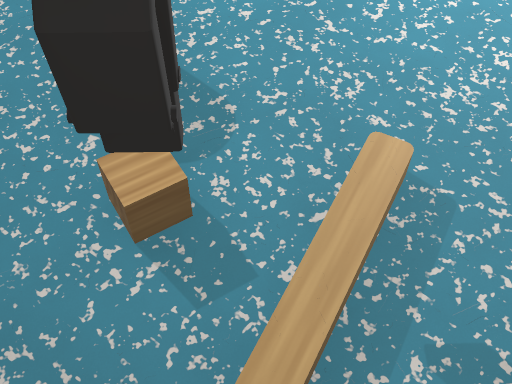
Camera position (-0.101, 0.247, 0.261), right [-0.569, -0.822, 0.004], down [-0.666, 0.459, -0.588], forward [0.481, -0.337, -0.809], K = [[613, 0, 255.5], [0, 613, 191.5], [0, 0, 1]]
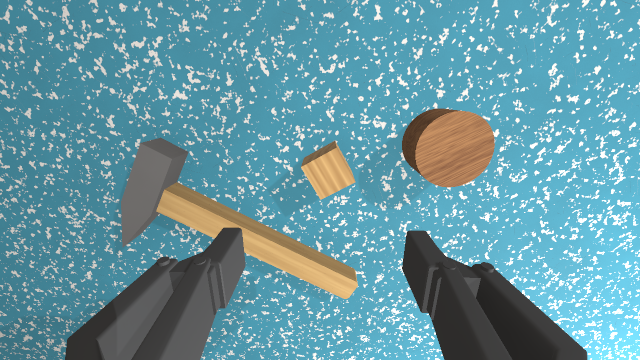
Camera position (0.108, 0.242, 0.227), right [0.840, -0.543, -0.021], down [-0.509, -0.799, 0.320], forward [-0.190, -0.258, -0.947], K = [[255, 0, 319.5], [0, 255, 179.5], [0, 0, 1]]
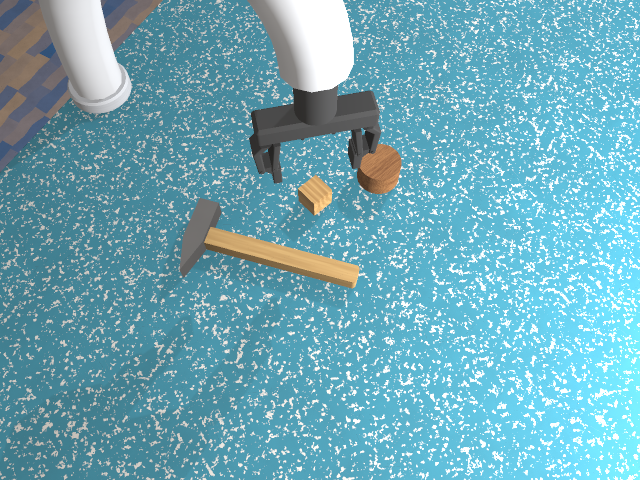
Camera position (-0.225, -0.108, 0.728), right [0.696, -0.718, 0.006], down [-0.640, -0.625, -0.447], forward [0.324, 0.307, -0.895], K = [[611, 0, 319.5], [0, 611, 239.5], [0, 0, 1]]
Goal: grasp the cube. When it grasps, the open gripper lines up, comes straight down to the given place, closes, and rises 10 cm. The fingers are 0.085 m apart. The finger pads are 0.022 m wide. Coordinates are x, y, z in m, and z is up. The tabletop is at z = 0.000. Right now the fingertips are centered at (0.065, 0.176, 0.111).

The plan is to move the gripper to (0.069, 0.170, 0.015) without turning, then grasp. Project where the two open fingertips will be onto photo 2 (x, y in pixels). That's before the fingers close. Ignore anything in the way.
(283, 190) and (379, 191)

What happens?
It slips out as the fingers close.
